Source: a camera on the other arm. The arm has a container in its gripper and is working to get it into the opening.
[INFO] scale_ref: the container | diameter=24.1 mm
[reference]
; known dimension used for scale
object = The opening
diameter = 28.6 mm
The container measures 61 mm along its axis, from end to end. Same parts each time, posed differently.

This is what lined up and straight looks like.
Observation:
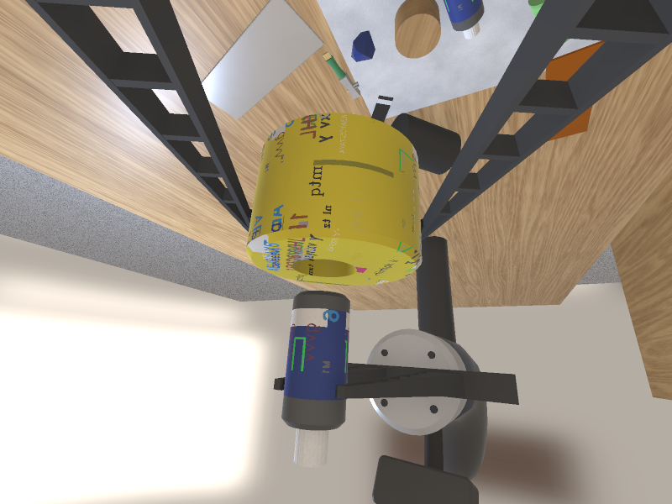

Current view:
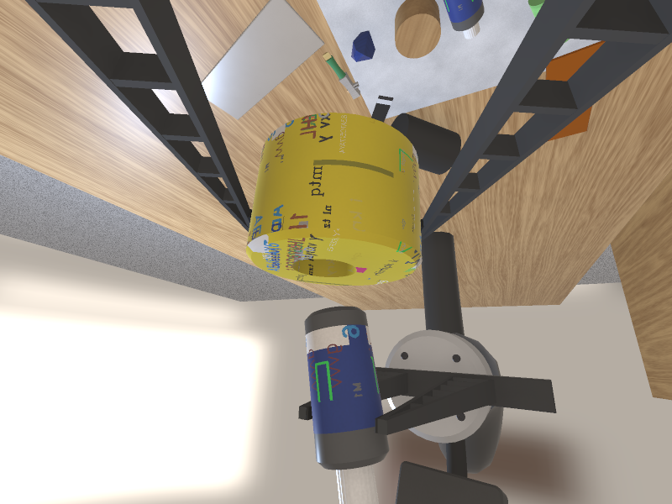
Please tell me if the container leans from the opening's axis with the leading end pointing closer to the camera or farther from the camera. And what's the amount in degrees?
6.6° farther
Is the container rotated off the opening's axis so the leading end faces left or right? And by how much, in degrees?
10.4° left
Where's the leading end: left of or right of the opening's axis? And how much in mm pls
5 mm right
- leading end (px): (334, 313)
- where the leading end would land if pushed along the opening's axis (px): (337, 264)
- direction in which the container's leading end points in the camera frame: [-0.13, -0.90, 0.42]

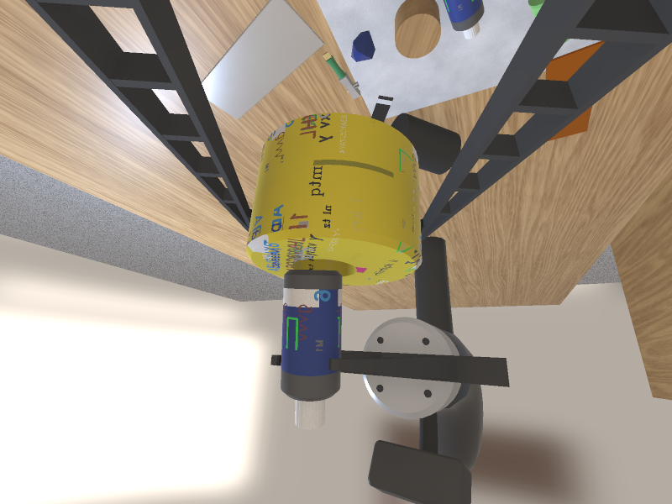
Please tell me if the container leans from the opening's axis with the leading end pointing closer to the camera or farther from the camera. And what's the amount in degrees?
14.3° closer
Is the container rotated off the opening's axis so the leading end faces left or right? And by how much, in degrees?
3.1° left
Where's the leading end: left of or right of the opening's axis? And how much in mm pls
5 mm left
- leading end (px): (313, 270)
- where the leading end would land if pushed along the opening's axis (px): (314, 264)
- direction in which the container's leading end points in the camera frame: [0.02, -1.00, 0.08]

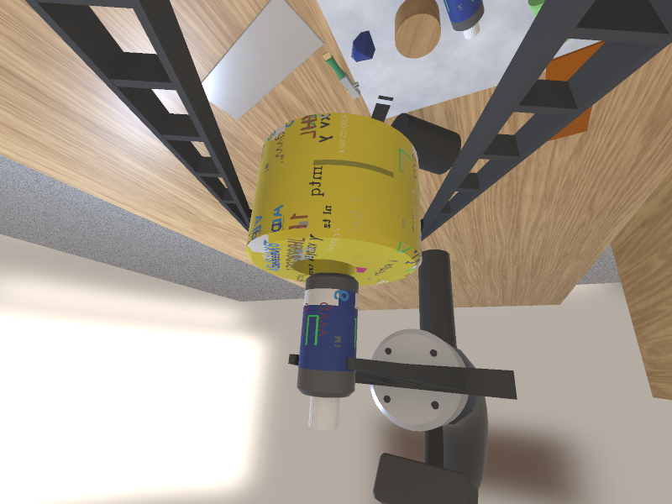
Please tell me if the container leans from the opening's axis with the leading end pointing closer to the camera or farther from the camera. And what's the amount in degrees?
2.2° closer
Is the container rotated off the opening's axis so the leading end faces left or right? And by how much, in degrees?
0.1° left
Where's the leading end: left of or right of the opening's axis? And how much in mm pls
4 mm right
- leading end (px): (332, 277)
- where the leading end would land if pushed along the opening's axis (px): (332, 273)
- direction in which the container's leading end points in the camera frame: [0.06, -0.96, 0.29]
